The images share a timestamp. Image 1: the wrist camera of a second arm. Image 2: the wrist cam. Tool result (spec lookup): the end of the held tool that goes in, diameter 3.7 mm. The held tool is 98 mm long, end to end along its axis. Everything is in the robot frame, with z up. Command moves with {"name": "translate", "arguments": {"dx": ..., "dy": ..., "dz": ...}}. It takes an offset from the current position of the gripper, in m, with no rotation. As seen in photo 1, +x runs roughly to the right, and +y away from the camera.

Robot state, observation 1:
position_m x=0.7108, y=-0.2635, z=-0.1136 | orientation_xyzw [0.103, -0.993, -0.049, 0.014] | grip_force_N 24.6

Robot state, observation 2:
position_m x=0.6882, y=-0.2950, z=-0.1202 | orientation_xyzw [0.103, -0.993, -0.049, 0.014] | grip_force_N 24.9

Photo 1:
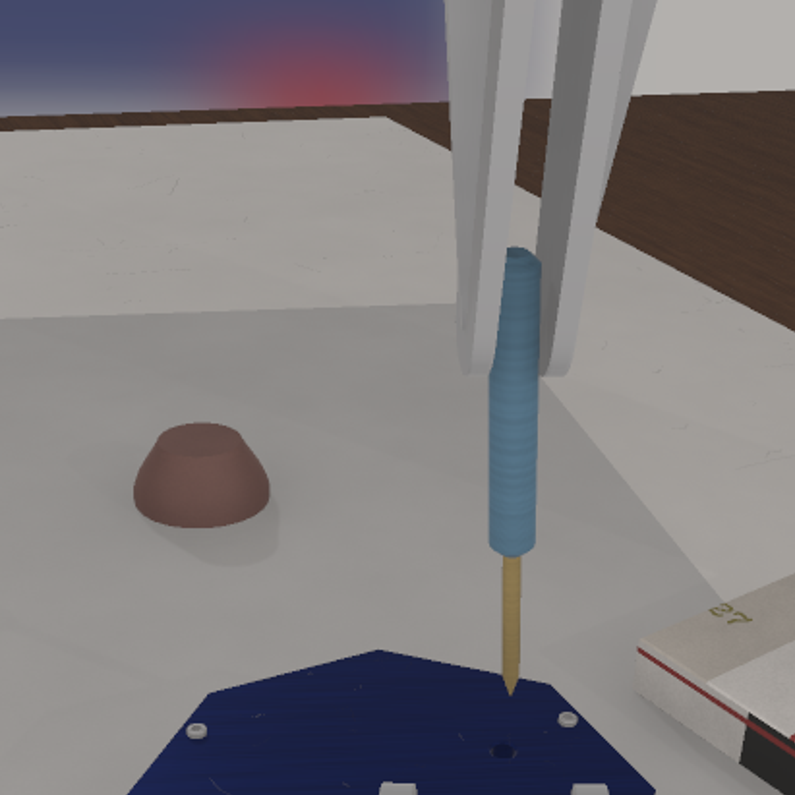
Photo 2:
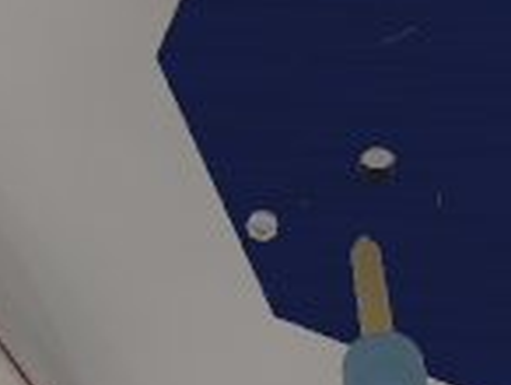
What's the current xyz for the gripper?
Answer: x=0.6882, y=-0.2950, z=-0.1202

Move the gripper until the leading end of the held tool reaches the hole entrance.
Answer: {"name": "translate", "arguments": {"dx": -0.0006, "dy": -0.0057, "dz": -0.0103}}

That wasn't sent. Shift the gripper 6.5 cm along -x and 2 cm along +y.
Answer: {"name": "translate", "arguments": {"dx": -0.0650, "dy": 0.0200, "dz": 0.0000}}

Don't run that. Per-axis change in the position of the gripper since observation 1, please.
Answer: x=-0.0226, y=-0.0315, z=-0.0066

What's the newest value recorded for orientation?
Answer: [0.103, -0.993, -0.049, 0.014]
